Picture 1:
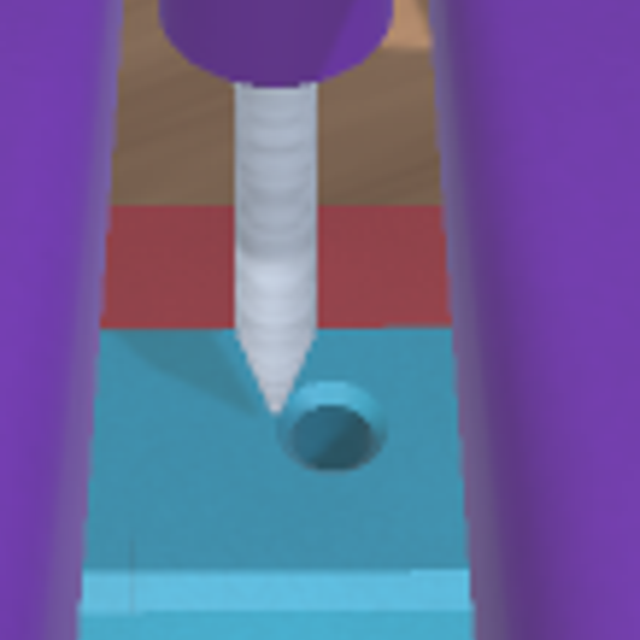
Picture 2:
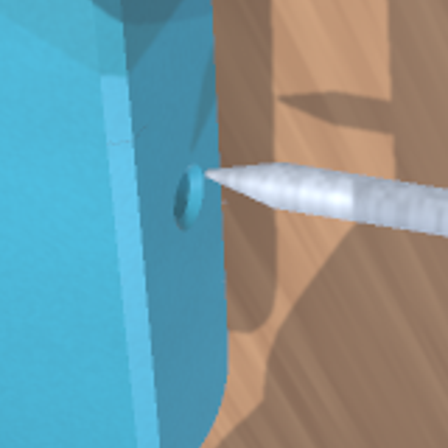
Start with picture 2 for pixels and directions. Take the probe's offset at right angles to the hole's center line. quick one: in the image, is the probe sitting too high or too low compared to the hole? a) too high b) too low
a
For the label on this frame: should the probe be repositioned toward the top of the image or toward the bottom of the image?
Bottom
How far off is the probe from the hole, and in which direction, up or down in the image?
3 mm up
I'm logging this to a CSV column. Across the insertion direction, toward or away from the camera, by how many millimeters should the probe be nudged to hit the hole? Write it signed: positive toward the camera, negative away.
-2
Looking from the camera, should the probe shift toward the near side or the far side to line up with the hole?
Far side
